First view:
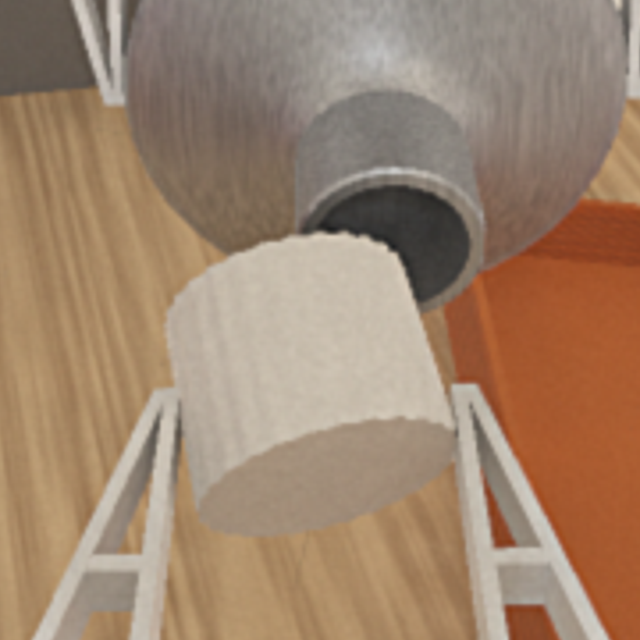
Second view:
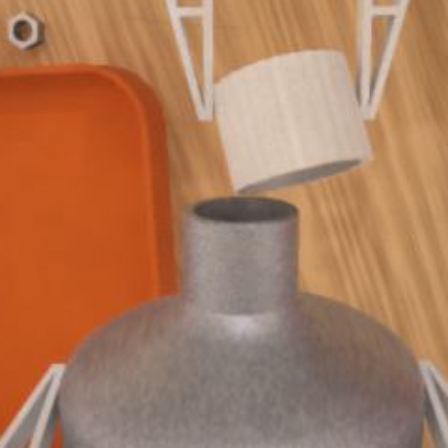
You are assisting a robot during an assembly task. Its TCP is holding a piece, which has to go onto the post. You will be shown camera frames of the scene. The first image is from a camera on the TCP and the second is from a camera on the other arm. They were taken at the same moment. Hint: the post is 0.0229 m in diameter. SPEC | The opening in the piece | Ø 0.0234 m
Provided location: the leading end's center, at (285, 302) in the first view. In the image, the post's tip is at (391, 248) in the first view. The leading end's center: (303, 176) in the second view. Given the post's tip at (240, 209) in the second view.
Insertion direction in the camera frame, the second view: [0.01, 0.98, 0.19]
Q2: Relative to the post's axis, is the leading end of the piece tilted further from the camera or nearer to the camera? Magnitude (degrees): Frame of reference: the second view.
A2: 19° nearer
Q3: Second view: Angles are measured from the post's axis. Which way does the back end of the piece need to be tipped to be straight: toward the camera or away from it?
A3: The back end needs to be tipped toward the camera.
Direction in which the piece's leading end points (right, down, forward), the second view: [0.24, 0.96, -0.15]
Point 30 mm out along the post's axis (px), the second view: (239, 52)
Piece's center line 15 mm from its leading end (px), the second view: (284, 105)
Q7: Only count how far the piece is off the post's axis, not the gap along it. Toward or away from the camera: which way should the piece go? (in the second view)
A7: Toward the camera
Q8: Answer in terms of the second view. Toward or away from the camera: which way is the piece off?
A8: Away from the camera
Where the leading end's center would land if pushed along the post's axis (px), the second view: (303, 205)
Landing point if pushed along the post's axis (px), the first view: (286, 268)
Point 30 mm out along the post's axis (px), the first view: (412, 455)
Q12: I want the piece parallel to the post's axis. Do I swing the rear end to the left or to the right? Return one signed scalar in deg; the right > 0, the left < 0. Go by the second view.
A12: +14
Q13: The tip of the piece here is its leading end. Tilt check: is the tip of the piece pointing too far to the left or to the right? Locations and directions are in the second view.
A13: right
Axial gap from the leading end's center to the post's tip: 5.8 mm
